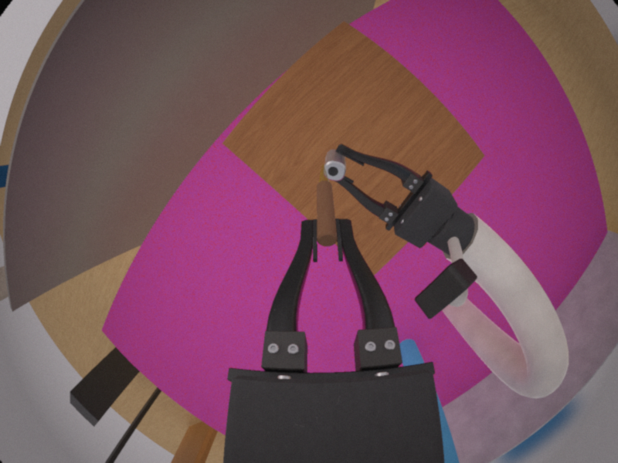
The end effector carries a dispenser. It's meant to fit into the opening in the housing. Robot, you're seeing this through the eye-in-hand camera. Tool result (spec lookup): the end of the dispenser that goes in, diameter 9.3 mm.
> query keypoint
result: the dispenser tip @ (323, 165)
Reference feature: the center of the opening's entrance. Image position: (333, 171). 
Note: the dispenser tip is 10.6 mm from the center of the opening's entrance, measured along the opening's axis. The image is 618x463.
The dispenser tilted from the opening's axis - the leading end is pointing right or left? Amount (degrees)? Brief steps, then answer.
Leading end at (323, 165)
50 mm back along its center line: (324, 196)
If it were straight, that would be at (318, 190)
The difference has a component of 6.8 px right
At about 1.37 px/mm, that's 6.8 / 1.37 = 5.0 mm
Its tail end leans asin(5.0 / 50) = 6° that way, so its leading end points left
Answer: Left, 6 degrees
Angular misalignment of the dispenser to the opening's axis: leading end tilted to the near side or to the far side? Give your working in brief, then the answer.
If it were straight, the dispenser would be seen about 22° from end-on
It's seen about 28° from end-on
Its tail end leans 28 - 22 = 6° to the far side, so its leading end points to the near side
Answer: Near side
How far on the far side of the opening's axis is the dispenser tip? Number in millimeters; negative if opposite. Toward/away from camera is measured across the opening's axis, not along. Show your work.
Leading end at (323, 165), opening at (333, 171)
Gap along the axis ≈ 10.6 mm
Pushed straight in, it lands at (323, 161)
Its miss has a component of 9.2 px to the near side
Scale that way ≈ 0.96 px/mm
Offset = 9.2 / 0.96 = 9.6 mm
Answer: -9.6
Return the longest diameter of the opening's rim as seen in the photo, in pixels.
11 px
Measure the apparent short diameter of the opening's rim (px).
10 px
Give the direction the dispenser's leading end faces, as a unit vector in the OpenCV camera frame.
[0.01, -0.71, 0.71]
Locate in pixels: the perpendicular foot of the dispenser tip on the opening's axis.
(332, 175)
